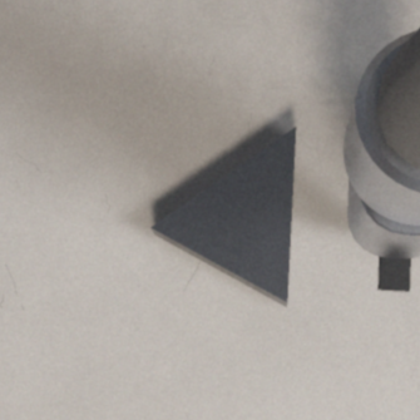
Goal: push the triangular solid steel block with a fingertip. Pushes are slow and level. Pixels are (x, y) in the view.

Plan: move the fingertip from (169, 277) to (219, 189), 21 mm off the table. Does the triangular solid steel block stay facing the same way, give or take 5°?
No

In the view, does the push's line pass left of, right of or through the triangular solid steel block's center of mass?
Left of it

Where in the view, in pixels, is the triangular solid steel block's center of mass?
(245, 222)

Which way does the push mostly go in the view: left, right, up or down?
up
